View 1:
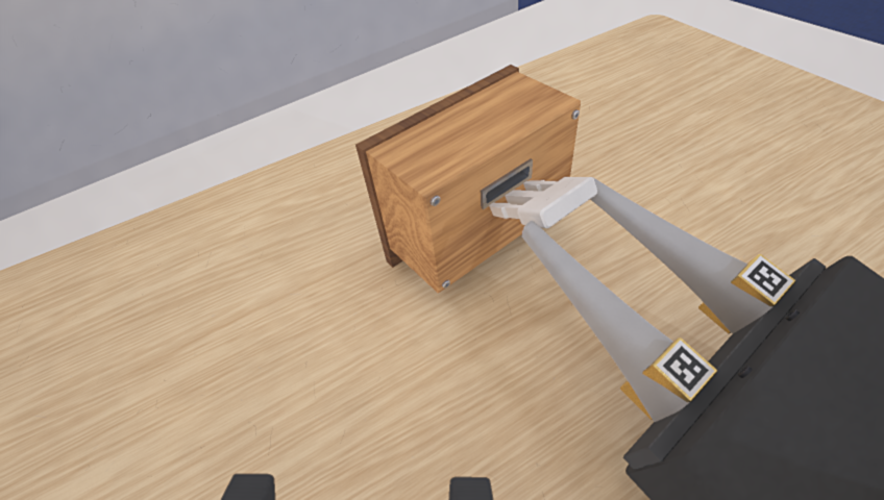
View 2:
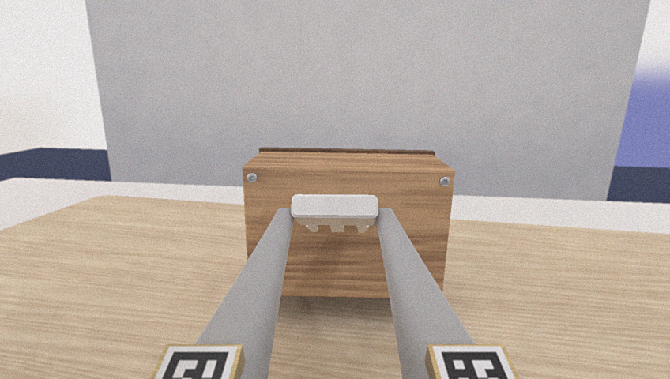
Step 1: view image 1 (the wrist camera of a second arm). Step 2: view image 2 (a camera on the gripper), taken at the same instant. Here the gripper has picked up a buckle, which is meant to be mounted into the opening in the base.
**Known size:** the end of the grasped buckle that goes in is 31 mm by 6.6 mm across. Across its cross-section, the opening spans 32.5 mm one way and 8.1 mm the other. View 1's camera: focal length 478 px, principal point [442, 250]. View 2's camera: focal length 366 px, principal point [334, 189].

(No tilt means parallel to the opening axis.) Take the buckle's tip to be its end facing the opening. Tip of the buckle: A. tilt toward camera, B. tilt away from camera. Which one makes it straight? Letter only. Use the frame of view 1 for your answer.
A
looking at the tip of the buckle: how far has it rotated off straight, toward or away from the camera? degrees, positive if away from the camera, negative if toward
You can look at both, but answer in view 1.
+26°
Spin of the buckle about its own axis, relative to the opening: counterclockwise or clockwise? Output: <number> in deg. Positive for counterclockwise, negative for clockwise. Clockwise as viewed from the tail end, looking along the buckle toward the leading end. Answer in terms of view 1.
1
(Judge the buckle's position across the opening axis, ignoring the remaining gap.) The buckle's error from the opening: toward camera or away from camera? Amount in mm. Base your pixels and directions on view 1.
Away from camera, 2.6 mm.
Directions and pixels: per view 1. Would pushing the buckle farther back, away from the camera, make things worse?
Yes
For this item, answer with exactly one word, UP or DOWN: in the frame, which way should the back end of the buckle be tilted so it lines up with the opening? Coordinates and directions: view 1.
DOWN
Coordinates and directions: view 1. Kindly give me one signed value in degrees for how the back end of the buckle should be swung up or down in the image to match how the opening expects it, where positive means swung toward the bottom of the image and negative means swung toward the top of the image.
+17°
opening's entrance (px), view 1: [508, 184]
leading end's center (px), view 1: [510, 198]
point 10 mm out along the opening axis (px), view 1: [521, 193]
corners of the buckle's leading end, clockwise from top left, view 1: [489, 205], [527, 180], [531, 191], [493, 216]
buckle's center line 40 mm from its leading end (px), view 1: [561, 201]
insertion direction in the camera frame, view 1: [-0.63, -0.54, 0.56]
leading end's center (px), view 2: [338, 225]
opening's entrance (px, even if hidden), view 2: [342, 213]
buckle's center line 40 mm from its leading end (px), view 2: [334, 209]
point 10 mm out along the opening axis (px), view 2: [343, 219]
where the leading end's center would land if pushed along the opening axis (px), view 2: [338, 222]
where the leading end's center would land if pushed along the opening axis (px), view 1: [504, 194]
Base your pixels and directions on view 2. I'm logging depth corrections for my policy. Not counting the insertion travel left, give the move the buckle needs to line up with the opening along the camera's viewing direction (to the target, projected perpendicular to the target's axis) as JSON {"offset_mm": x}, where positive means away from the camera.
{"offset_mm": -5.3}
